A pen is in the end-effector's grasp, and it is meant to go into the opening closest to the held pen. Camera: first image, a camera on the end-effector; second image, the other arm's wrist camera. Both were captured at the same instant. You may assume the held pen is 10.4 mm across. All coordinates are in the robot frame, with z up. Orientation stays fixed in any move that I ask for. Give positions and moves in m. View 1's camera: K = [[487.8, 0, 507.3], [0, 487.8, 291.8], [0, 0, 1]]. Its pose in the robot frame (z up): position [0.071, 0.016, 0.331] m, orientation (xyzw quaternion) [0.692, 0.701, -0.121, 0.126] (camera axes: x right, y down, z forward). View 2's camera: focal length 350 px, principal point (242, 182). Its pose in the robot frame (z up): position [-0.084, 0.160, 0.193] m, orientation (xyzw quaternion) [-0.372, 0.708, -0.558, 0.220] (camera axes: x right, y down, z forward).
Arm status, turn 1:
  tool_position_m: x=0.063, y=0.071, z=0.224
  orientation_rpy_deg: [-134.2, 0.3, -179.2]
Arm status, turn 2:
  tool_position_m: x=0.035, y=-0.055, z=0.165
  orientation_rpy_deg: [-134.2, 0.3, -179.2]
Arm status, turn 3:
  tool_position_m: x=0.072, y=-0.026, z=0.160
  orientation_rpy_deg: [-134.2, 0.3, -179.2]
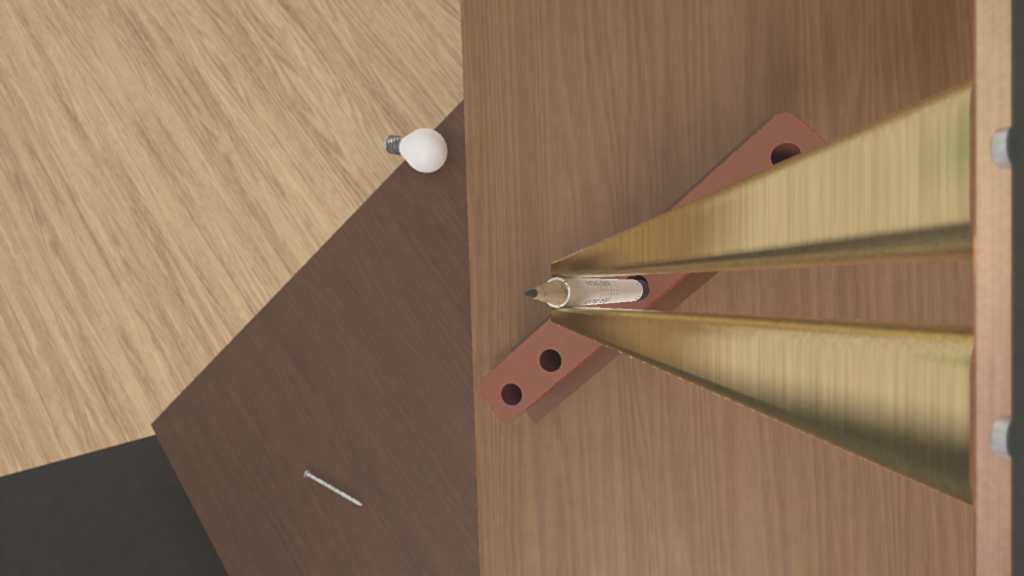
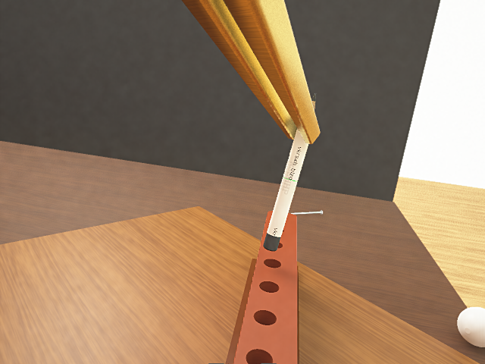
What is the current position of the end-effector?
x=0.072, y=-0.026, z=0.160

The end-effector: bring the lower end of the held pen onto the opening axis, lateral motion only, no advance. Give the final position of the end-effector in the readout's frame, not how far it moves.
x=0.070, y=-0.029, z=0.160

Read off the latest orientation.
[-134.2, 0.3, -179.2]

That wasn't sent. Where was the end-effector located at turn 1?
x=0.063, y=0.071, z=0.224
